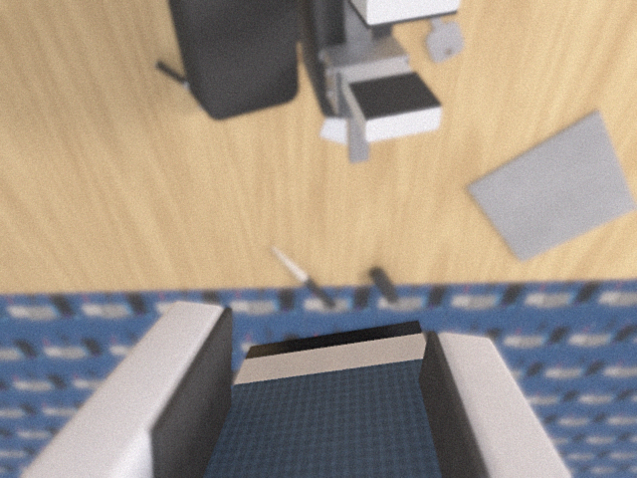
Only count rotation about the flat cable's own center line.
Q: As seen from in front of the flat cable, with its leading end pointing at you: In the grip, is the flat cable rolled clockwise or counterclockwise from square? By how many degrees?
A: 18° clockwise
